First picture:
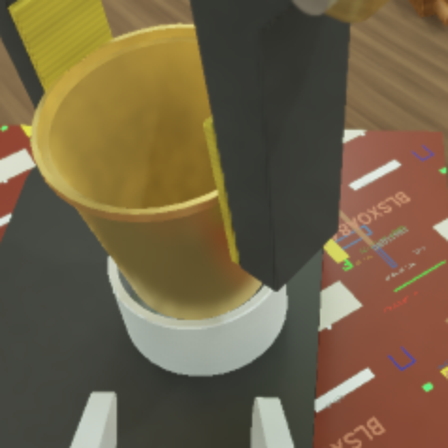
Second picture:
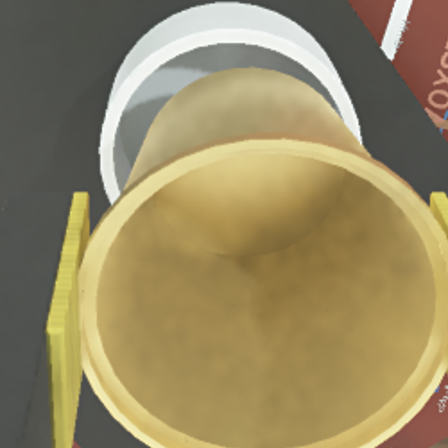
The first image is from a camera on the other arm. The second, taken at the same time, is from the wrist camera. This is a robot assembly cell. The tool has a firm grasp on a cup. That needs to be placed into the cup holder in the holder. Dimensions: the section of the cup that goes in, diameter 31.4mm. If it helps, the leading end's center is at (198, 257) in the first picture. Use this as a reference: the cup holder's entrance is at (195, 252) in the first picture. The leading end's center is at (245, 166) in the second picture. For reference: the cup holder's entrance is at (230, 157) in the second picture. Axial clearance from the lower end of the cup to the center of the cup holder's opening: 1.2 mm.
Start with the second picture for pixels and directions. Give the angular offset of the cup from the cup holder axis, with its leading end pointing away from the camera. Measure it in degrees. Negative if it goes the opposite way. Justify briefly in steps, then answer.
If it were straight, the cup would be seen about 19° from end-on
It's seen about 24° from end-on
Its tail end leans 24 - 19 = 5° away from the camera, so its leading end points toward the camera
So: -5
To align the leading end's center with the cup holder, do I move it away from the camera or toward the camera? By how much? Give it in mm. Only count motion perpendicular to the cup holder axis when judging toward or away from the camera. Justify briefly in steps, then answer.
The second picture: leading end at (245, 166), cup holder at (230, 157)
The first picture: leading end at (198, 257), cup holder at (195, 252)
Let g be the gap along the axis, d the offset away from the second picture's camera, and s the offset to the right in the second picture
s ≈ 2.1 mm
In the second picture it looks 1.6 mm out along the axis: 0.32 g + 0.95 d - 0.02 s = 1.6
In the first picture it looks -1.1 mm out along the axis: 0.63 g - 0.54 d - 0.55 s = -1.1
Solving: g = 1.2 mm, d = 1.3 mm
So: Toward, 1.3 mm
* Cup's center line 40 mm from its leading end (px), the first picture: (162, 125)
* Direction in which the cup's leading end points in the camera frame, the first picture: [0.16, 0.56, 0.82]
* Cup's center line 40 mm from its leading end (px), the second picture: (264, 302)
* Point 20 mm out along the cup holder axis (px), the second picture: (235, 205)
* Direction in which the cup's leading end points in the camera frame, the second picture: [0.00, -0.36, 0.93]
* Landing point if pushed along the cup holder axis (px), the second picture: (245, 163)
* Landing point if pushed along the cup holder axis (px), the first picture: (199, 260)
